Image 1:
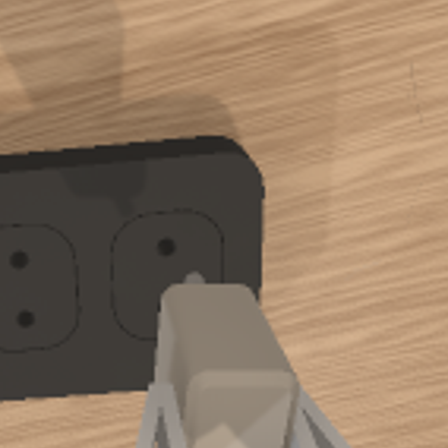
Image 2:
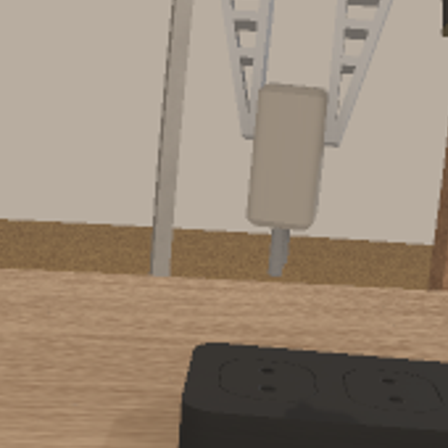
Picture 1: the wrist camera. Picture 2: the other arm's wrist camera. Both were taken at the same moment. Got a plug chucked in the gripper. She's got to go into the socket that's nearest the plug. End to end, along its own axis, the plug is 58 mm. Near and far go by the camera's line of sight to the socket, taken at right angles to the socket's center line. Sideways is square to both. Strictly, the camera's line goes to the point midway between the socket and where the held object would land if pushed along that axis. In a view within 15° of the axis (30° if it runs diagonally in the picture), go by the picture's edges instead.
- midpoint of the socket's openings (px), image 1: (167, 278)
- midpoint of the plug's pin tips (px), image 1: (189, 316)
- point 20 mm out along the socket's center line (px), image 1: (177, 307)
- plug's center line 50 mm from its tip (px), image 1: (229, 429)
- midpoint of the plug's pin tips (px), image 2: (277, 269)
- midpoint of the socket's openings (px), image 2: (267, 379)
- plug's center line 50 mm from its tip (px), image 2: (293, 111)
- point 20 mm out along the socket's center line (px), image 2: (273, 321)
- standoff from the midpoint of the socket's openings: 39.0 mm
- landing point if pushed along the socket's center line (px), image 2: (266, 385)
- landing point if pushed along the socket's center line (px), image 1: (168, 256)
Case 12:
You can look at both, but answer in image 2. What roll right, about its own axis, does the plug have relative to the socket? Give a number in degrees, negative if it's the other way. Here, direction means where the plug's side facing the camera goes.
-6
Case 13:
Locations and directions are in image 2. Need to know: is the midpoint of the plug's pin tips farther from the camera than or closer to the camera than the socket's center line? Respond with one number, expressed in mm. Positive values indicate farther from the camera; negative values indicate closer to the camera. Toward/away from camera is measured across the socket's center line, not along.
-6.6
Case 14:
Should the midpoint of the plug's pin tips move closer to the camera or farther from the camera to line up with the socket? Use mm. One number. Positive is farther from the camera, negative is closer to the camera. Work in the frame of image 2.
6.6
